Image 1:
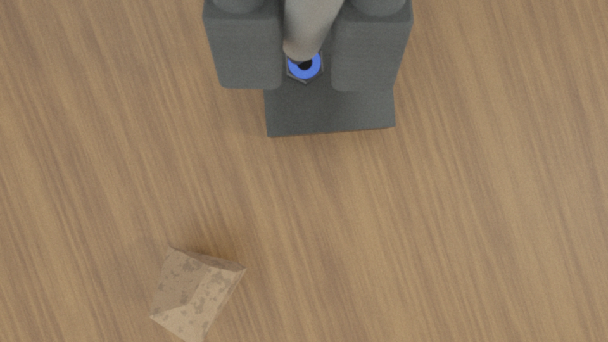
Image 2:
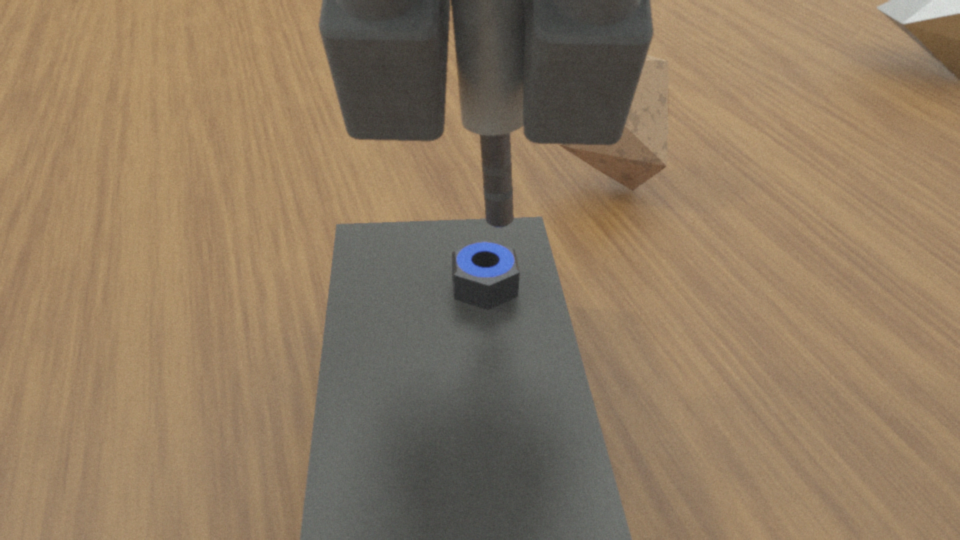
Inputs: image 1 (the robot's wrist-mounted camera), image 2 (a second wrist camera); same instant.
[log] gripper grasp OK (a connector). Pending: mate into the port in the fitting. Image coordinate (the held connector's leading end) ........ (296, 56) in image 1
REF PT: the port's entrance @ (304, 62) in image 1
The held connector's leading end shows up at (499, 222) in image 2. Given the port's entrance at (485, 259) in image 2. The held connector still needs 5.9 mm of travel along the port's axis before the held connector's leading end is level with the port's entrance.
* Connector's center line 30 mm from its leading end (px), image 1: (308, 15)
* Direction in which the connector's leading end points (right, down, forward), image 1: [-0.08, -0.04, 1.00]
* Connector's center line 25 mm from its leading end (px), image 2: (488, 22)
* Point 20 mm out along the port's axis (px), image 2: (489, 117)
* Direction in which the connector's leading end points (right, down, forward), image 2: [0.06, 0.78, 0.62]
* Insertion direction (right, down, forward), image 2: [-0.02, 0.79, 0.61]
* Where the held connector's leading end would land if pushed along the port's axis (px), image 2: (498, 259)
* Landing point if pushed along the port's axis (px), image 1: (297, 61)

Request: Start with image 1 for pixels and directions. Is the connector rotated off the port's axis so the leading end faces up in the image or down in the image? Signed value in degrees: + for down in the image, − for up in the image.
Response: 1

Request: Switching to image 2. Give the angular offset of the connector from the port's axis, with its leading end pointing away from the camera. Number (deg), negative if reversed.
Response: 1

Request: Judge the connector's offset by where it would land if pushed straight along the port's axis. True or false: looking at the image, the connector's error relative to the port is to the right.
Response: True

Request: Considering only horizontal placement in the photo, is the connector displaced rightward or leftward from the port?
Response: It's displaced rightward.
